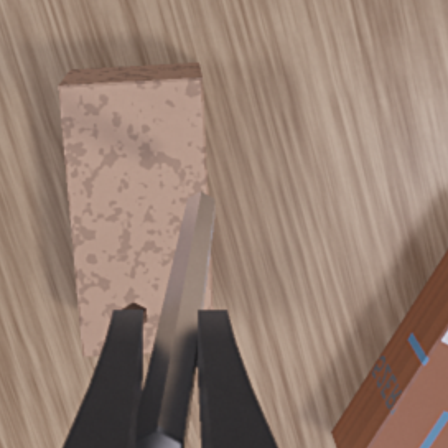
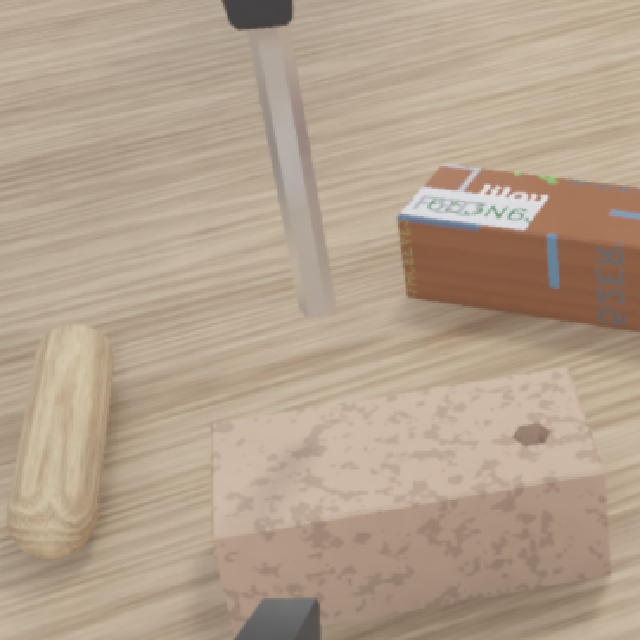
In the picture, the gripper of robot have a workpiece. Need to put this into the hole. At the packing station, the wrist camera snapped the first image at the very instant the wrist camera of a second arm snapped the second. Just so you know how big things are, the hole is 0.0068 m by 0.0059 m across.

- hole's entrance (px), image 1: (134, 315)
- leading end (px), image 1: (201, 206)
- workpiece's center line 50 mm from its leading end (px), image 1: (182, 315)
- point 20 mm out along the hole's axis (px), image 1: (130, 356)
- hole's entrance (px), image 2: (531, 434)
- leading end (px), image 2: (317, 308)
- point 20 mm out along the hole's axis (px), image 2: (523, 338)
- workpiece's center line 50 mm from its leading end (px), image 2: (271, 46)
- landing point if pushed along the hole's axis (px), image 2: (335, 409)
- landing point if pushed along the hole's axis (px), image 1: (197, 176)

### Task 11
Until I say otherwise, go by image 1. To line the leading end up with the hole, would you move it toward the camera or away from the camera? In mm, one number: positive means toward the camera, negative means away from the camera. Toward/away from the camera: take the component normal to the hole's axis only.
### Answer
-33.7

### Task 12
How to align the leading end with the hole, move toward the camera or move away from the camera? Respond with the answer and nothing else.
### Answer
away

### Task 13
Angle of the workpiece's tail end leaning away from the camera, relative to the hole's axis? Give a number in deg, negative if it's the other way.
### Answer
0

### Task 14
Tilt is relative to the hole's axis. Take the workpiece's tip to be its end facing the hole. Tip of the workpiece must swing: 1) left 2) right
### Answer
1

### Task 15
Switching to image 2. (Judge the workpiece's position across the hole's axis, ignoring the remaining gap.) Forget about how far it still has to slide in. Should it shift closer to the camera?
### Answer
Yes

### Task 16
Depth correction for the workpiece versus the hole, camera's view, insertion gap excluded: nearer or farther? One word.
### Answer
nearer

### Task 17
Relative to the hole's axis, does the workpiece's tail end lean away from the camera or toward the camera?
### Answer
toward

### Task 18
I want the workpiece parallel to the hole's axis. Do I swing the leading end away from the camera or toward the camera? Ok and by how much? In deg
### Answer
toward, 5°

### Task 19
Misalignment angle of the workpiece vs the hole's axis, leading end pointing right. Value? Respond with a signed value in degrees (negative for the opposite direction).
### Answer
0
